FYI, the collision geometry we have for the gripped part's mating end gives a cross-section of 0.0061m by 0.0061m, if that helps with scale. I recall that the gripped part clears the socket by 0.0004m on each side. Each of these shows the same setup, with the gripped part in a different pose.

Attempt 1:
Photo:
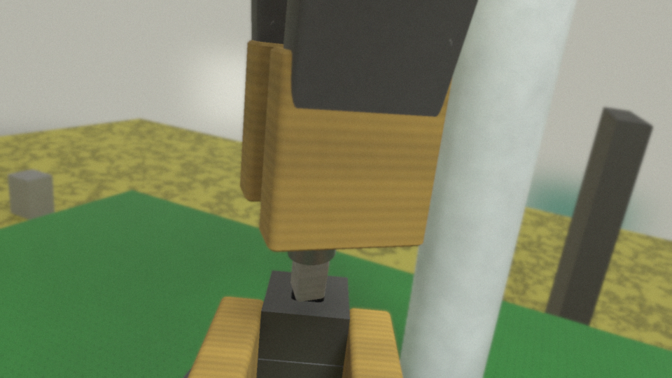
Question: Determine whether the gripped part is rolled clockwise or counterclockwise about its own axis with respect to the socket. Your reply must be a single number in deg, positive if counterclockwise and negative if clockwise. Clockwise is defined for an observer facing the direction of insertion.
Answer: +19
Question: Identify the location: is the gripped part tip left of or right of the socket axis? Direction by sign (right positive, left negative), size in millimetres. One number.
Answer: 0
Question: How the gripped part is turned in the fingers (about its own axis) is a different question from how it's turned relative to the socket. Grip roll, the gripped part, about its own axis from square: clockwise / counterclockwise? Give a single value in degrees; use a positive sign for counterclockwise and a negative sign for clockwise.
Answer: 0
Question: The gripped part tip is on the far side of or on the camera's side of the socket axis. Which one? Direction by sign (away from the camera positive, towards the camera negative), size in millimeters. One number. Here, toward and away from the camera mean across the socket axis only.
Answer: -5
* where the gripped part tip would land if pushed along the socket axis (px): (305, 304)
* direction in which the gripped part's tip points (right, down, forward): [-0.12, 0.83, 0.54]

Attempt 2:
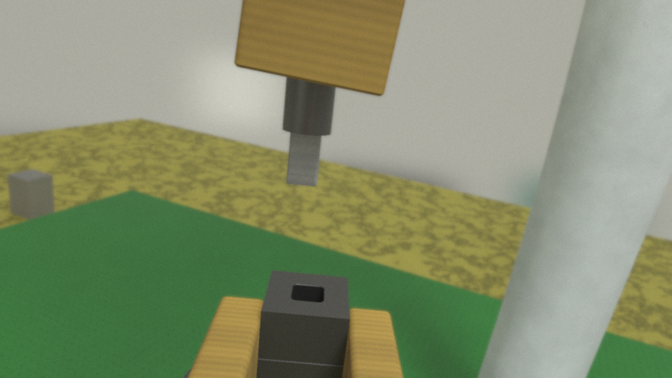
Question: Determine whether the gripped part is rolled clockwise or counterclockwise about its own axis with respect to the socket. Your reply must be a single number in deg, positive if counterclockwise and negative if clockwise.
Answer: 0
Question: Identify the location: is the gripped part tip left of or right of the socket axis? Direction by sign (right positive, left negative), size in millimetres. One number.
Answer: -4
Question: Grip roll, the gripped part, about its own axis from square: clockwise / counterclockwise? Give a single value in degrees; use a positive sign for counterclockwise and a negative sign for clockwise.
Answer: 0
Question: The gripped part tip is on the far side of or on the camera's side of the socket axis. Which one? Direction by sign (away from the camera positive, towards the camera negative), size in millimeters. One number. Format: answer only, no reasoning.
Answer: 0
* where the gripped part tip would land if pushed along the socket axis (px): (291, 291)
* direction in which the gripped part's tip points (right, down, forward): [-0.11, 0.95, 0.30]

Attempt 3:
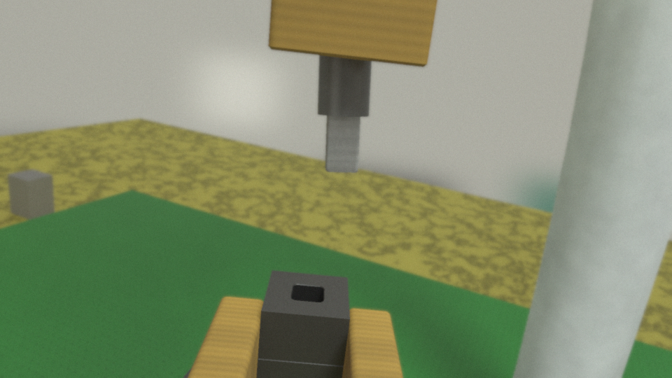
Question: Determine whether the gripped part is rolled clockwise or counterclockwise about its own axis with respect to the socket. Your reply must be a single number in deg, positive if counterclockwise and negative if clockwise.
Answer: +2
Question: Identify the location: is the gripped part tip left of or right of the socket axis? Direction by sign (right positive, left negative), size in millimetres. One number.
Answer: +4
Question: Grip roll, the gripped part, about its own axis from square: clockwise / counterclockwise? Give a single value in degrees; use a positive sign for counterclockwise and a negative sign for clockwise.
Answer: +2
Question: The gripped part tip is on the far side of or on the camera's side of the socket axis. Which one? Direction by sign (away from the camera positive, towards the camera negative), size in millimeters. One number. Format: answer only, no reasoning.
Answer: -6
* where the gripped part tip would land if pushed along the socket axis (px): (325, 307)
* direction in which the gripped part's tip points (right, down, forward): [-0.04, 0.98, 0.21]

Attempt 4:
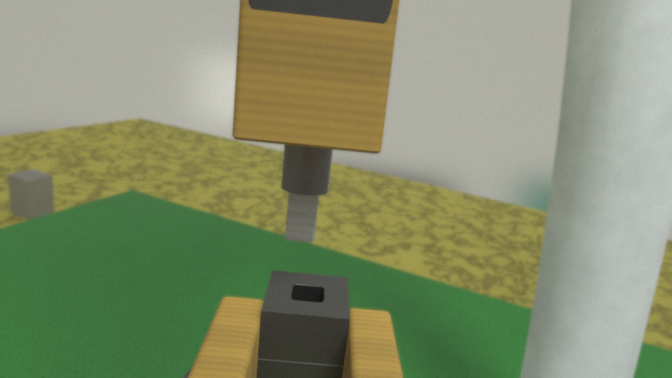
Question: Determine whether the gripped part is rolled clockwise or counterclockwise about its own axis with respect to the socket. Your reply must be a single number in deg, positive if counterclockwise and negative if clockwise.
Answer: 0
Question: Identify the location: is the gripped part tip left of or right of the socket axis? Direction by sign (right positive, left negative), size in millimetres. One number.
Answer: -3
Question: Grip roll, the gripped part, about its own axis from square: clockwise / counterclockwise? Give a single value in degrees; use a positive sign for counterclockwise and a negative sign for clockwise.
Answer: 0
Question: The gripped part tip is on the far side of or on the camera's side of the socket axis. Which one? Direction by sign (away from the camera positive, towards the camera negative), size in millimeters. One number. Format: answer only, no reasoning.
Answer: 0
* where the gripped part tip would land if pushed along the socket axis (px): (295, 291)
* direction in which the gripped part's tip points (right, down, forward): [-0.11, 0.95, 0.30]

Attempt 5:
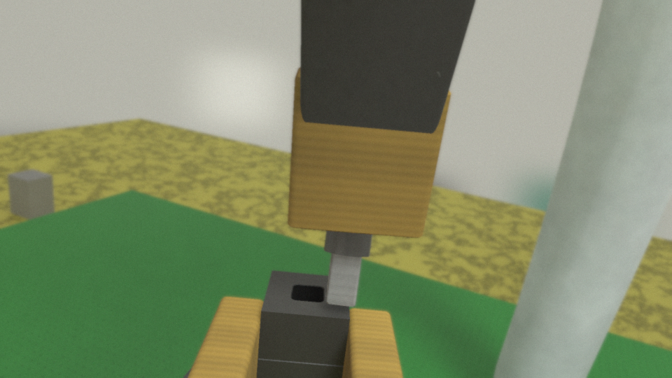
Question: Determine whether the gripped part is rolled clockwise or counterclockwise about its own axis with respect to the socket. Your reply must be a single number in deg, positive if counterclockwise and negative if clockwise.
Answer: 0
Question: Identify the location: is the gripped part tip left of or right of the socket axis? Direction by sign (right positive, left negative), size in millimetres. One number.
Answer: +7
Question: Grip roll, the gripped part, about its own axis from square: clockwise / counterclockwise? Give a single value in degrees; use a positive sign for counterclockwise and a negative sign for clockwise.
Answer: -1
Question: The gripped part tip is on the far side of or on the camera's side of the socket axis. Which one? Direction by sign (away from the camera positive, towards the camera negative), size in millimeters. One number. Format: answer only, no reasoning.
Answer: -5
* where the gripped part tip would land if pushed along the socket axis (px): (339, 308)
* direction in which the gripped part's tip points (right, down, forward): [-0.13, 0.99, 0.03]

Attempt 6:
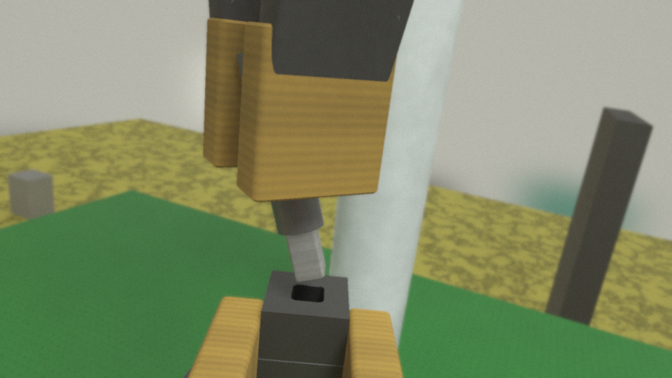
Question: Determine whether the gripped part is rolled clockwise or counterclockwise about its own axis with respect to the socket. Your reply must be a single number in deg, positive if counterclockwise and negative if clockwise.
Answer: -1
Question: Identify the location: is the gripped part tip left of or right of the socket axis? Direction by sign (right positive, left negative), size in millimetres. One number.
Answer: 0
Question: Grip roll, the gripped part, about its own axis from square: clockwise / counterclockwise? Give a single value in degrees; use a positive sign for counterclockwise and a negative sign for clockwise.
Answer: -30
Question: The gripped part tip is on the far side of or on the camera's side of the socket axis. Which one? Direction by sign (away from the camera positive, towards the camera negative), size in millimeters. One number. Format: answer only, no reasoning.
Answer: -4
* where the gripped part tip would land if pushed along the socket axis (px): (308, 301)
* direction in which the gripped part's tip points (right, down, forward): [0.19, 0.95, 0.25]

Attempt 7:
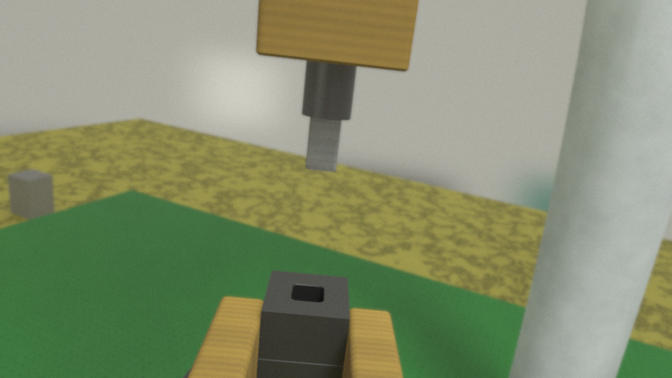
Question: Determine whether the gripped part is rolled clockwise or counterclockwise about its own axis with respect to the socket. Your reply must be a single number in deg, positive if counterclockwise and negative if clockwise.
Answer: 0
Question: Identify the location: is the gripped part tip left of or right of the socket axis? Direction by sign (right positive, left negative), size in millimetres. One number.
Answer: 0
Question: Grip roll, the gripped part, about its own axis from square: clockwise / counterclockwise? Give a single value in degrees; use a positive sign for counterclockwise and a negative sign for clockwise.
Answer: 0
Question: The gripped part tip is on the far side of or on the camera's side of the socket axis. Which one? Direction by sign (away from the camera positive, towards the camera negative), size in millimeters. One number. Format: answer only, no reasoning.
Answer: 0
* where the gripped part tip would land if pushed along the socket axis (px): (308, 292)
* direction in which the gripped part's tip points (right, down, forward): [-0.11, 0.95, 0.30]

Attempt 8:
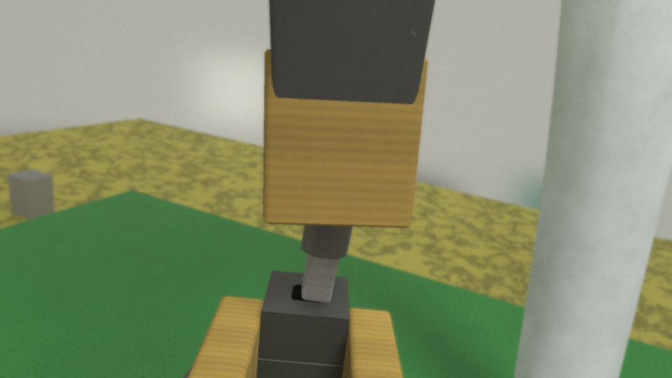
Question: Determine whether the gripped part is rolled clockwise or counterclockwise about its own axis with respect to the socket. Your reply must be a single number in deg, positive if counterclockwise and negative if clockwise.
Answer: +3
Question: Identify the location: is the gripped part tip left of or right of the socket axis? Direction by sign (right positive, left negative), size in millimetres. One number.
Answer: +2
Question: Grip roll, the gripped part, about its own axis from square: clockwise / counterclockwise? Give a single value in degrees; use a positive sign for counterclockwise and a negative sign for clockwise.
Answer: 0
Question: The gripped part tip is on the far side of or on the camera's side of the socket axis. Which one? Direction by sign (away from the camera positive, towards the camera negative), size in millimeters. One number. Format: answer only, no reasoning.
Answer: -4
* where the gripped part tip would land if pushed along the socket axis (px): (314, 303)
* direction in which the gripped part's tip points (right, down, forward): [-0.18, 0.93, 0.33]
